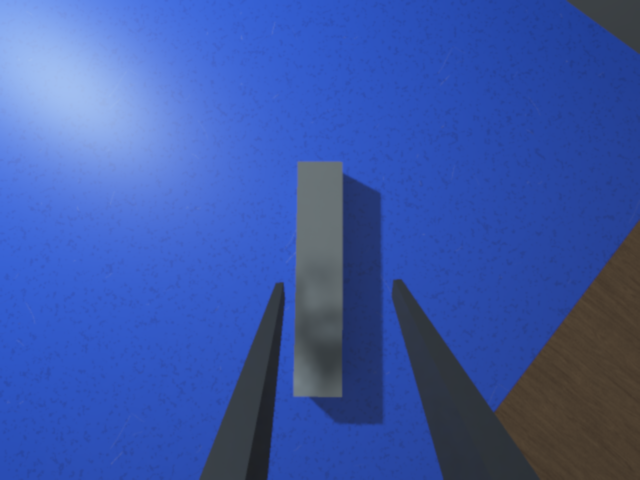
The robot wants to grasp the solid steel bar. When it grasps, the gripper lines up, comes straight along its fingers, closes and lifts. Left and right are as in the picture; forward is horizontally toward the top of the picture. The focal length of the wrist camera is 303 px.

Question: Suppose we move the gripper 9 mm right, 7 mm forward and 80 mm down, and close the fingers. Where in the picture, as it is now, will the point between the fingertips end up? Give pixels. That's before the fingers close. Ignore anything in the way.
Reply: (343, 273)

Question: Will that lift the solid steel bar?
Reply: No

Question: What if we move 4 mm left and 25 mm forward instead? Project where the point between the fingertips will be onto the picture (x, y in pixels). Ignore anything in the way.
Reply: (330, 241)

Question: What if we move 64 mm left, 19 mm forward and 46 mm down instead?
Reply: (239, 257)
